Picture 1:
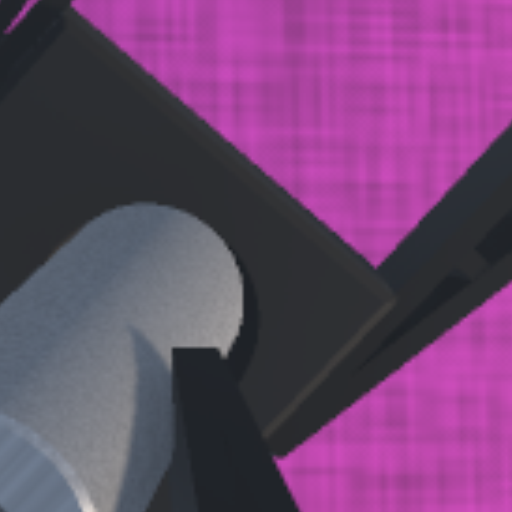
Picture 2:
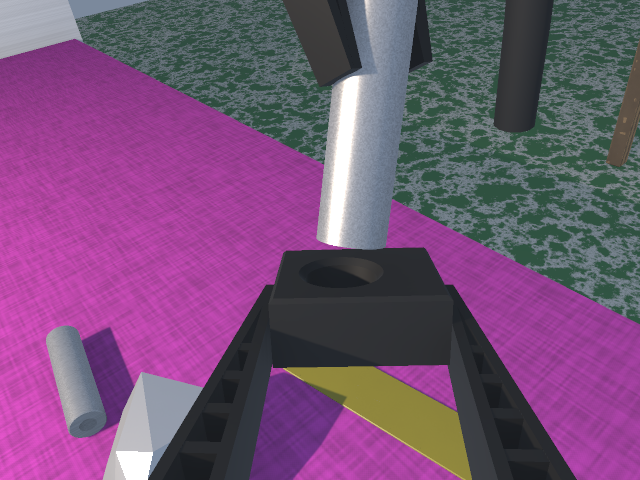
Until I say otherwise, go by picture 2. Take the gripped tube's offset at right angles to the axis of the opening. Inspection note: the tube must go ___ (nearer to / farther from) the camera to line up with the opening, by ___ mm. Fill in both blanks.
Farther from, 3.6 mm

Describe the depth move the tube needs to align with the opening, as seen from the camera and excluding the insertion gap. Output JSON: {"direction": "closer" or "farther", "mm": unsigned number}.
{"direction": "farther", "mm": 3.6}

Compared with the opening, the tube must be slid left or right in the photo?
Left

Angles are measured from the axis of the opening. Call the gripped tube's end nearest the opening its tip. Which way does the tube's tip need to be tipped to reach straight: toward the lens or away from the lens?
Away from the lens, by 8°.

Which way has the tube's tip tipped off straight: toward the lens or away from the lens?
Toward the lens, by 8°.

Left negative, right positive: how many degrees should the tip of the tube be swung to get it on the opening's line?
8°

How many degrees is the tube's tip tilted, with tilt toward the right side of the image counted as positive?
-8°
